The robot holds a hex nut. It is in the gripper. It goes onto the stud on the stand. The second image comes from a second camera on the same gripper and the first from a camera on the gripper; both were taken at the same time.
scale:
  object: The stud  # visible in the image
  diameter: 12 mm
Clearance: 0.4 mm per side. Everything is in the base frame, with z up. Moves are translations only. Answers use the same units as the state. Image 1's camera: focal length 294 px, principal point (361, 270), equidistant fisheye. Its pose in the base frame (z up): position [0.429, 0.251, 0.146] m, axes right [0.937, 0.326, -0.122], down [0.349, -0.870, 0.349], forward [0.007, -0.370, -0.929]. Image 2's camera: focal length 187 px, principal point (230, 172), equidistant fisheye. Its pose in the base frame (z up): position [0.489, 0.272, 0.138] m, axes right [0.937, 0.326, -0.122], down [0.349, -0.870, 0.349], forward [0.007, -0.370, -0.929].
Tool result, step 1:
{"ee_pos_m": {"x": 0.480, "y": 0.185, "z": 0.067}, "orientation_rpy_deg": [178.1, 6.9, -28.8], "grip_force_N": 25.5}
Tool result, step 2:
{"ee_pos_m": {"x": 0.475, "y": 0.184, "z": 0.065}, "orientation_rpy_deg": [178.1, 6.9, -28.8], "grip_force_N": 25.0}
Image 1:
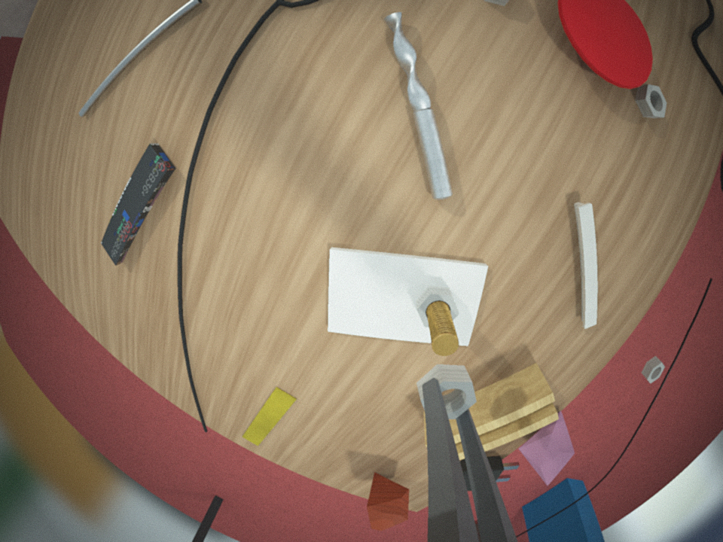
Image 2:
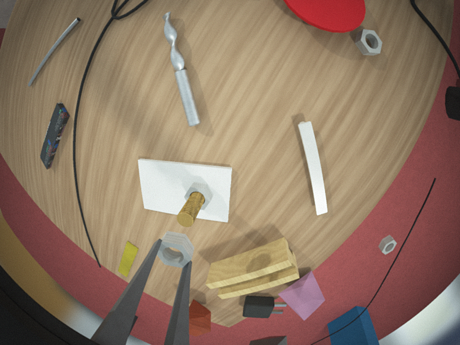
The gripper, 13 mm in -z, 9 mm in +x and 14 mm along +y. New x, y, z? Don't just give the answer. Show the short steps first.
Now at {"x": 0.475, "y": 0.184, "z": 0.065}
Move by {"x": 0.009, "y": 0.014, "z": -0.013}
x: 0.475 + 0.009 = 0.484
y: 0.184 + 0.014 = 0.198
z: 0.065 - 0.013 = 0.052
So: {"x": 0.484, "y": 0.198, "z": 0.052}

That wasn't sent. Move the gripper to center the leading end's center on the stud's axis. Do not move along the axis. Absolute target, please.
{"x": 0.474, "y": 0.192, "z": 0.065}
